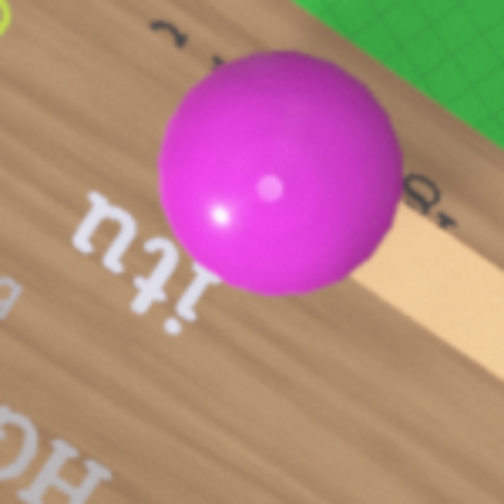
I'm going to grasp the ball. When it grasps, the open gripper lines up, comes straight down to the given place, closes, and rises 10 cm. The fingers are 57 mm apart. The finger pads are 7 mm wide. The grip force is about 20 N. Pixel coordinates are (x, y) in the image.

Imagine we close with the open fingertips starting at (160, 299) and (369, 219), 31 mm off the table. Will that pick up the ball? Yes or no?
No
